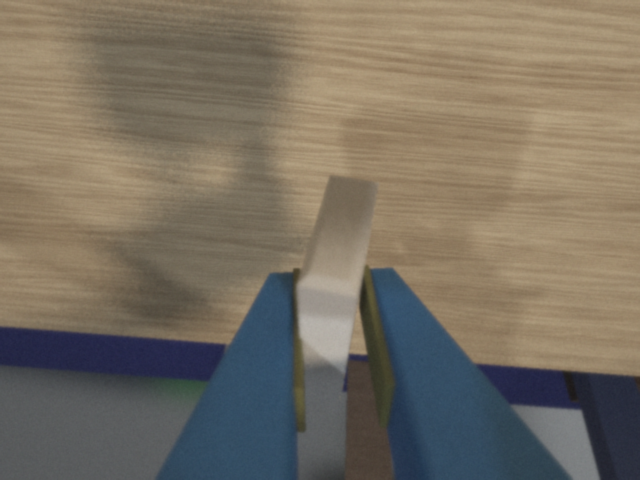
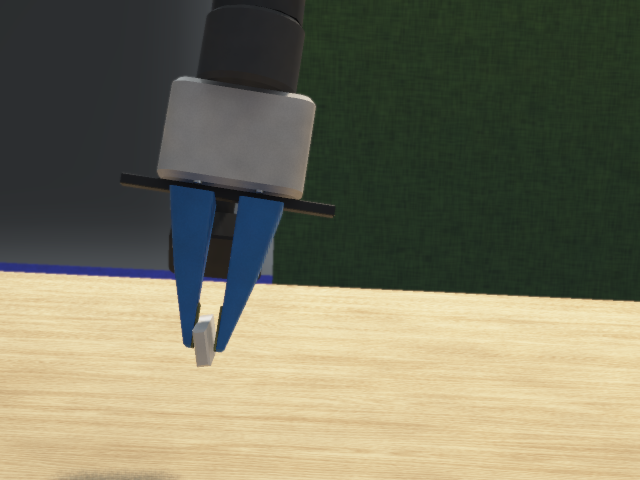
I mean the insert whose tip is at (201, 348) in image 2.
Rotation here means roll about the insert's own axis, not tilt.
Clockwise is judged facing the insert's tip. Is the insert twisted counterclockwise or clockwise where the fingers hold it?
Counterclockwise
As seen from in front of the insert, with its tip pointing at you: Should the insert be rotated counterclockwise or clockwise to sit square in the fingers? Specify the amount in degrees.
16 deg clockwise
